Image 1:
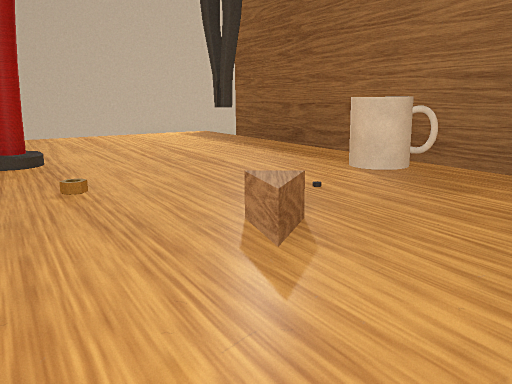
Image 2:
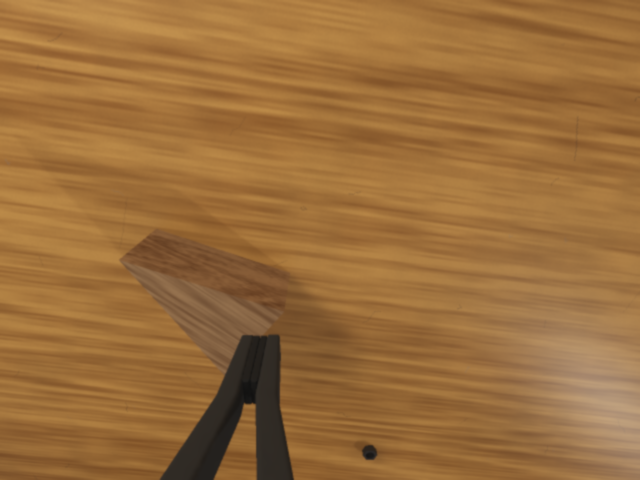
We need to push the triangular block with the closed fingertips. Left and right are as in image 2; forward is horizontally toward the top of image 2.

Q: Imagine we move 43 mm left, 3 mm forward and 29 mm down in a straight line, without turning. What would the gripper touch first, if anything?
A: Nothing
